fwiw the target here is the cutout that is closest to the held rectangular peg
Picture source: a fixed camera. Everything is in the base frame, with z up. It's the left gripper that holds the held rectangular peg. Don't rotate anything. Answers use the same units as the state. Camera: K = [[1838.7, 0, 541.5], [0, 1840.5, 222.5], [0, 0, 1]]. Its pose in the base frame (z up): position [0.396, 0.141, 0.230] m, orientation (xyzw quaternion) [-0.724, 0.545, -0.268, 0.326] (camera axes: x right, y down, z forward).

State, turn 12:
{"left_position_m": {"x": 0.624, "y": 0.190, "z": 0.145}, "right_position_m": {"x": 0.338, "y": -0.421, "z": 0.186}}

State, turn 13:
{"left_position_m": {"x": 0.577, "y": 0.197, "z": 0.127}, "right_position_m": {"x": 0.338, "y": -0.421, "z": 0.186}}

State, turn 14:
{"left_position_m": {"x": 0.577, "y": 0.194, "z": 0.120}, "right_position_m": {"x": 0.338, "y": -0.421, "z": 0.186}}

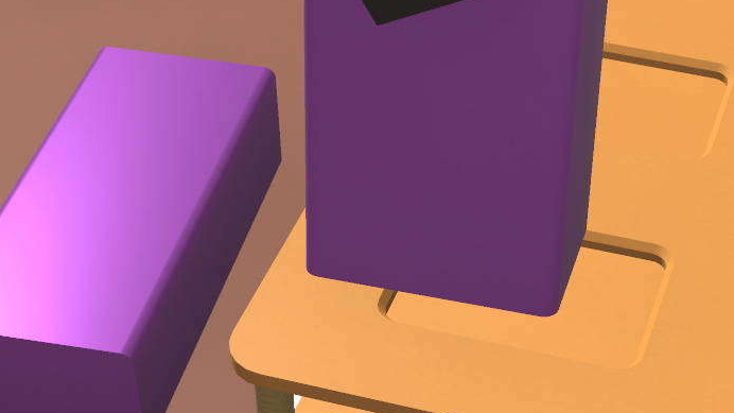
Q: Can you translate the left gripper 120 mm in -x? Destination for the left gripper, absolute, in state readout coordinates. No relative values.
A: {"x": 0.457, "y": 0.194, "z": 0.120}
